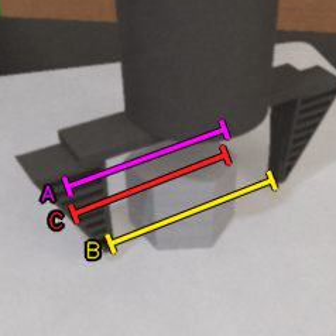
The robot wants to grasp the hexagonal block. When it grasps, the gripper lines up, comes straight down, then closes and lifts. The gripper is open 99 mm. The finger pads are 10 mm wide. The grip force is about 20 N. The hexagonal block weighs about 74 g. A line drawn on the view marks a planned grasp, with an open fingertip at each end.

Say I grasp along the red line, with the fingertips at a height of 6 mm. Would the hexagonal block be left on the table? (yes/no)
yes
